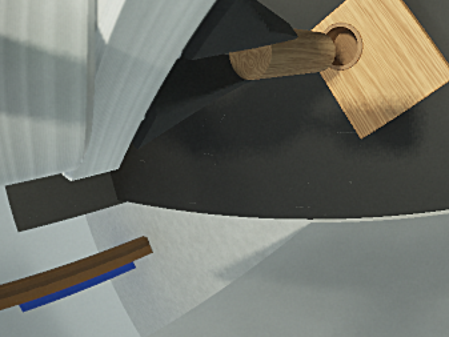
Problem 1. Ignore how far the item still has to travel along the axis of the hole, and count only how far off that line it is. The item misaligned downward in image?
Yes

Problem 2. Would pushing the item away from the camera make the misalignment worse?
No

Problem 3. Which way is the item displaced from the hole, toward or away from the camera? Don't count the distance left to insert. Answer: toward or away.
toward

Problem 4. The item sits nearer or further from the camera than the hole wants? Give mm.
Nearer, 3 mm.

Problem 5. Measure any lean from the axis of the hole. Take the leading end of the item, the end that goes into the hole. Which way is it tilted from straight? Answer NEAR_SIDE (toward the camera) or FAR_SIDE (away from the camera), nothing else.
FAR_SIDE

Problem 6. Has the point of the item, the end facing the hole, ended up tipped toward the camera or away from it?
Away from it

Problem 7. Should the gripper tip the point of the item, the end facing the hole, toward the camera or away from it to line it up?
Toward the camera

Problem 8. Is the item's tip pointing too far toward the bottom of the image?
No

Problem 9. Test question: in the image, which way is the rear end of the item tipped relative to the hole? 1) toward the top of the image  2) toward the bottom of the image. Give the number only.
2
